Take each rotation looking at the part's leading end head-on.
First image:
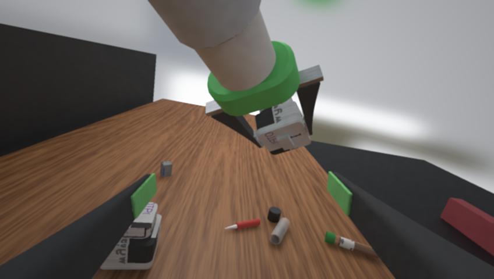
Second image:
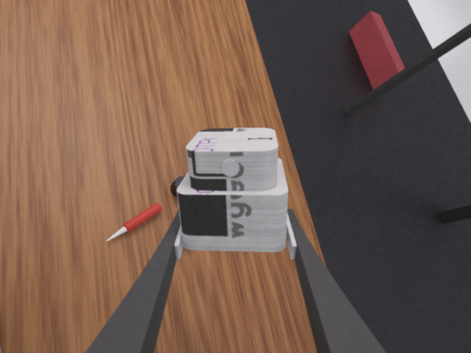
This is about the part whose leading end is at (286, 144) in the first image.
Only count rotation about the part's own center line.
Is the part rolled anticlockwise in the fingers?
Yes
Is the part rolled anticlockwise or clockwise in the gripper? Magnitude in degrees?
Anticlockwise, 4.5 deg
